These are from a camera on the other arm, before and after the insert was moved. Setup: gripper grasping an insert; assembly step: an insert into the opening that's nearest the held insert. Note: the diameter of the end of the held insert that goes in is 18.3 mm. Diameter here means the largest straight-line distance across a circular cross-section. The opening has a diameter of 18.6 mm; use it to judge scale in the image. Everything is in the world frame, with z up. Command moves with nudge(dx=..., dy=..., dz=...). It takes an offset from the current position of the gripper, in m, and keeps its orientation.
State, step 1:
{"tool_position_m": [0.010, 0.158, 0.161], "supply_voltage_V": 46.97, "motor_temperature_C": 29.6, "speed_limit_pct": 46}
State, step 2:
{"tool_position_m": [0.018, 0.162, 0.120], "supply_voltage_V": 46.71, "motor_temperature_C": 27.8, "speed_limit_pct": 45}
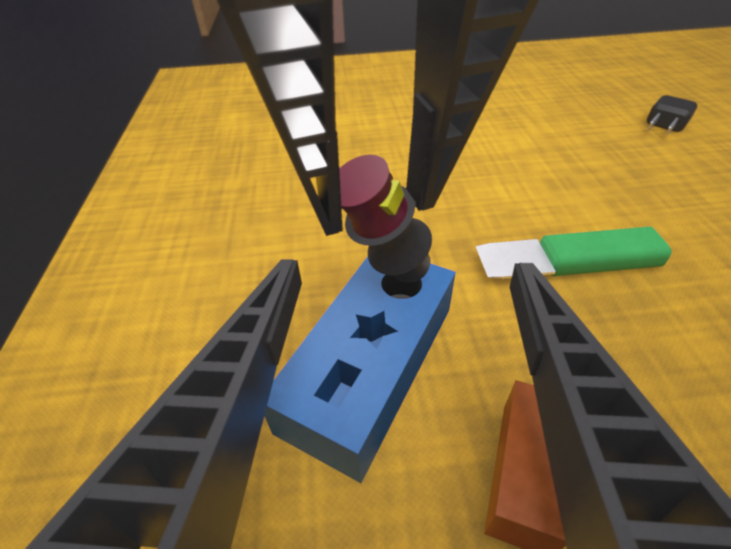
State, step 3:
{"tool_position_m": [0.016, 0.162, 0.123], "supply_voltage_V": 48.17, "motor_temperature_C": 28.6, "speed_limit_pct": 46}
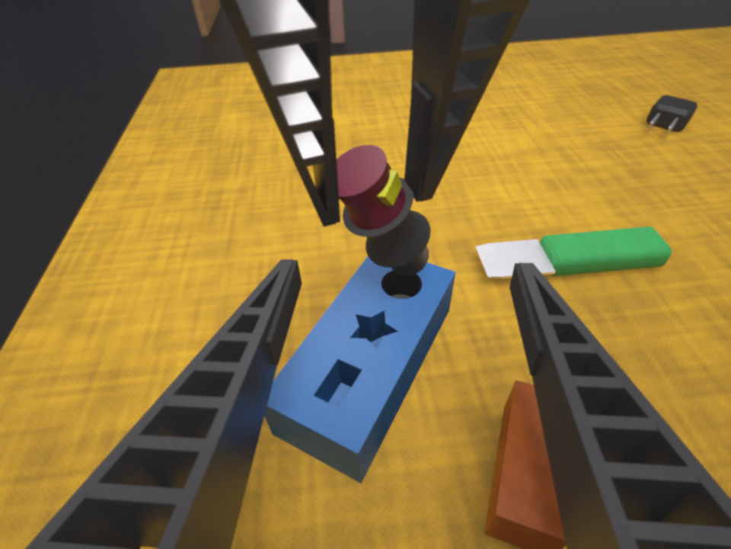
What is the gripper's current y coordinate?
0.162
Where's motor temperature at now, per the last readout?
28.6 C
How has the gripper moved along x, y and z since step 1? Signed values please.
[0.006, 0.004, -0.038]
